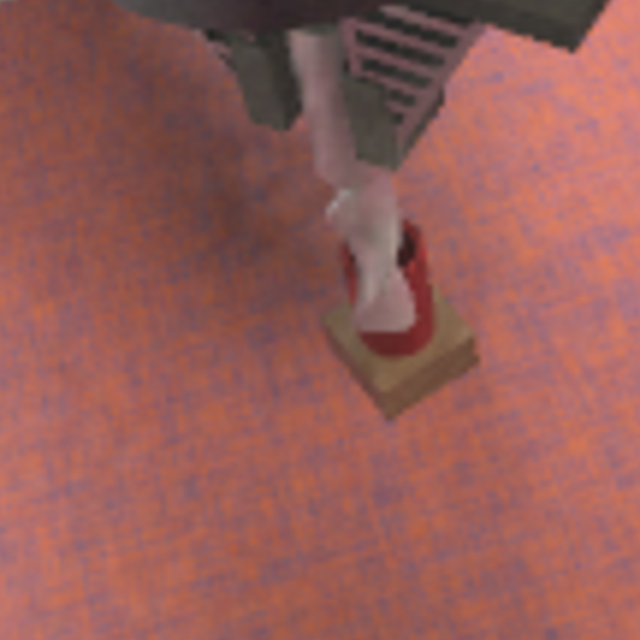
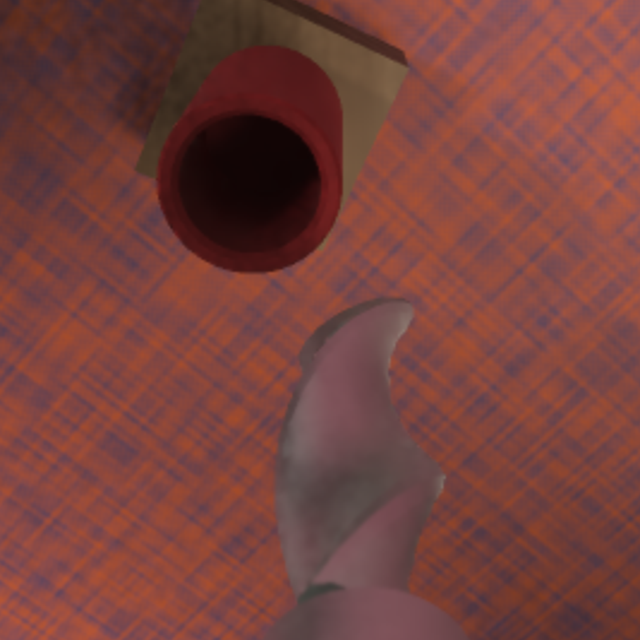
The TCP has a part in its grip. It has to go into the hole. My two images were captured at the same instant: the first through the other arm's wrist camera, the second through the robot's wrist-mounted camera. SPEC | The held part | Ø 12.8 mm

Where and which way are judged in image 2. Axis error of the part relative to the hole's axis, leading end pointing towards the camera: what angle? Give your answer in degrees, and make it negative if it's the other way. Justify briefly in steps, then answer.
If it were straight, the part would be seen about 24° from end-on
It's seen about 23° from end-on
Its rear end leans 24 - 23 = 1° nearer to the camera, so its leading end points further from the camera
Answer: -1
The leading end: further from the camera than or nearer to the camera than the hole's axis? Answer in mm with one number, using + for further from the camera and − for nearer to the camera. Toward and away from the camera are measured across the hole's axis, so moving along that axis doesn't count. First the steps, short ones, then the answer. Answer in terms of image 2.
Image 2: leading end at [355, 335], hole at [249, 187]
Image 1: leading end at [384, 320], hole at [382, 247]
Let g be the gap along the axis, d the offset away from image 2's camera, and s the offset to the right in image 2
s ≈ 11.5 mm
In image 2 it looks 10.7 mm out along the axis: 0.29 g + 0.94 d - 0.19 s = 10.7
In image 1 it looks -14.0 mm out along the axis: 0.6 g - 0.54 d - 0.59 s = -14.0
Solving: g = 0.2 mm, d = 13.6 mm
Answer: 13.6
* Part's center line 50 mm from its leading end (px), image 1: [351, 154]
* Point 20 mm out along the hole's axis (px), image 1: [370, 186]
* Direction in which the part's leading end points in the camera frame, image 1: [0.00, 0.47, 0.88]
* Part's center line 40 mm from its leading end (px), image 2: [362, 586]
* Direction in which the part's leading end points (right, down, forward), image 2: [-0.02, -0.37, 0.93]
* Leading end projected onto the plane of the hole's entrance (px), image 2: [355, 334]
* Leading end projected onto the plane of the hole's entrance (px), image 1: [384, 321]
